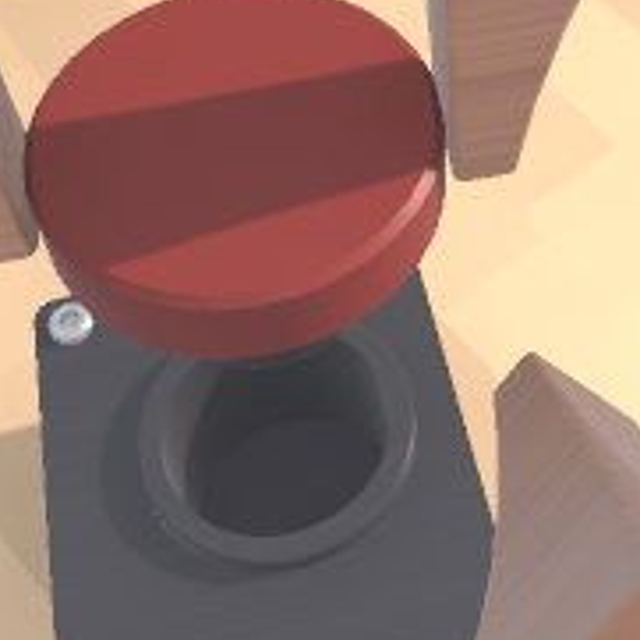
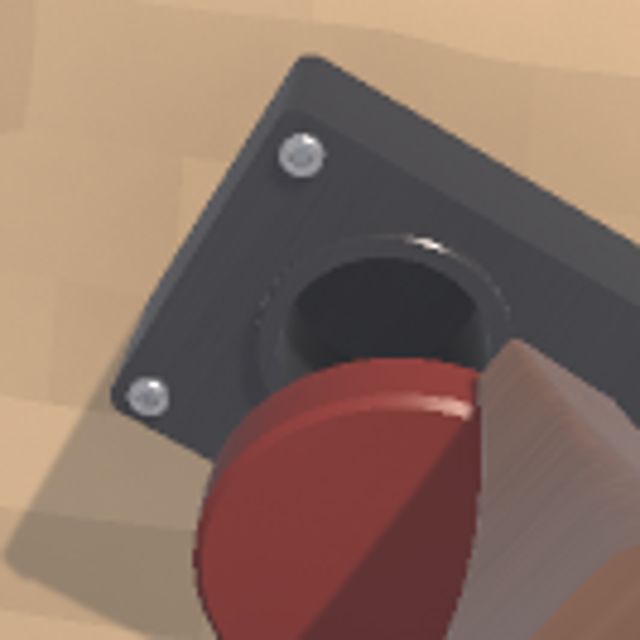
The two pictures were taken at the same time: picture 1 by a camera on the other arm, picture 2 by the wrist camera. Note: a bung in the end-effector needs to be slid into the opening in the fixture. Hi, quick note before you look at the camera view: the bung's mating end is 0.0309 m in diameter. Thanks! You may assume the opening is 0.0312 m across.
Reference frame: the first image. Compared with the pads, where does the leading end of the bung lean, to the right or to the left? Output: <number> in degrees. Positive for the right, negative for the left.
-2
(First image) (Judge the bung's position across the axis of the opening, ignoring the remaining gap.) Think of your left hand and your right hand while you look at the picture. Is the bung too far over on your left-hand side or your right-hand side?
It's too far over on the right-hand side.
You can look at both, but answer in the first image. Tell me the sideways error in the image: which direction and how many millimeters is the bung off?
Right, 4 mm
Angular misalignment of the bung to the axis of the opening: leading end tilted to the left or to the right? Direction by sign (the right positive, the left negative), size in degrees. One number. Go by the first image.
-2
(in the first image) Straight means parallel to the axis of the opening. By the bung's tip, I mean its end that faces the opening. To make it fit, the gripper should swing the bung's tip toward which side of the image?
Right
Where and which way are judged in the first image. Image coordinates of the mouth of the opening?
(275, 425)
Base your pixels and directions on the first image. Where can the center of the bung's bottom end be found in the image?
(265, 281)
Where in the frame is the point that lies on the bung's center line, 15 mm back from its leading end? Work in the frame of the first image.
(249, 204)
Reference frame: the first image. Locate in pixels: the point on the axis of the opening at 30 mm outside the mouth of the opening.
(238, 304)
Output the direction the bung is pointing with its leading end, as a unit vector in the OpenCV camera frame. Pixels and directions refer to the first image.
[0.03, 0.66, 0.75]
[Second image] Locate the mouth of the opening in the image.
(384, 354)
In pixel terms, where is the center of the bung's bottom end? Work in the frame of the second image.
(393, 448)
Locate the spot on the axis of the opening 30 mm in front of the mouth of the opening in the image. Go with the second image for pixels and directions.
(381, 461)
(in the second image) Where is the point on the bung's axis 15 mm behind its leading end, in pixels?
(395, 511)
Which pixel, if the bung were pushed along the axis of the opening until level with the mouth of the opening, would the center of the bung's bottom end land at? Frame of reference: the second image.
(394, 334)
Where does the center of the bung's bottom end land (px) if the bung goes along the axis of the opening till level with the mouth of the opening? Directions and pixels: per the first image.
(301, 415)
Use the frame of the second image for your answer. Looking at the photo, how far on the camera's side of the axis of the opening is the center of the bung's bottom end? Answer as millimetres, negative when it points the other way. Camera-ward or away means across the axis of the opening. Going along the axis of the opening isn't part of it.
+3
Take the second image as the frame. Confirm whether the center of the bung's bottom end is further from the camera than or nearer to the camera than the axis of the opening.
Nearer
